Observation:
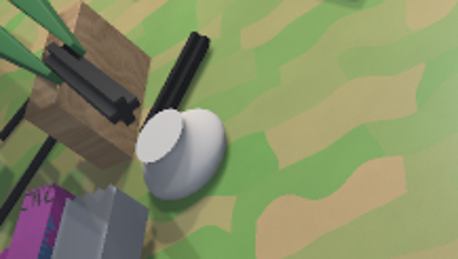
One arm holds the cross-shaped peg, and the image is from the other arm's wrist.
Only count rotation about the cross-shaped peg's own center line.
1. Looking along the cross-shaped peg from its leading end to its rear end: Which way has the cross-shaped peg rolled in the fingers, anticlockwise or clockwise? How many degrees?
19.8 degrees clockwise
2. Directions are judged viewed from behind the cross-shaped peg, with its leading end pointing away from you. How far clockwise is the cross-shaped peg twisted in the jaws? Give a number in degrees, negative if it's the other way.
-19.8
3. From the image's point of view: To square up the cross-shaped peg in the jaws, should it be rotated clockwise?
no
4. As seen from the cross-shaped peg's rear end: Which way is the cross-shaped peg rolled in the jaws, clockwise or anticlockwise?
anticlockwise
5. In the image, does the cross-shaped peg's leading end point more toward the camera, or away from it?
toward
